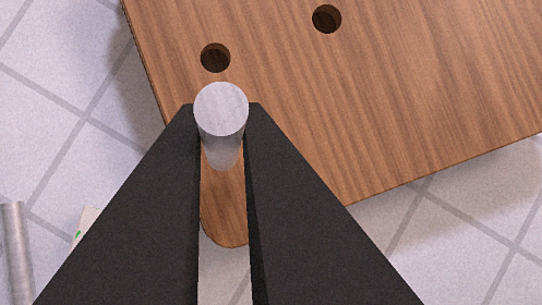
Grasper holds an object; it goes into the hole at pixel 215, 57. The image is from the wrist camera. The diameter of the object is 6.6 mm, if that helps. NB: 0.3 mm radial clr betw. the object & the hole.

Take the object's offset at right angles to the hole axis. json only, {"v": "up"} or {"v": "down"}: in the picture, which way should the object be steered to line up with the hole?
{"v": "up"}

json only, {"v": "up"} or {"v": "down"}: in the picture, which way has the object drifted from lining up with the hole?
{"v": "down"}

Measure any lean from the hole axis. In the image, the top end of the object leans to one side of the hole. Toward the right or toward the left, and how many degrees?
Toward the left, 4°

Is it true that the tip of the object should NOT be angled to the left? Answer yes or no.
no

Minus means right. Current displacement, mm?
-1 mm
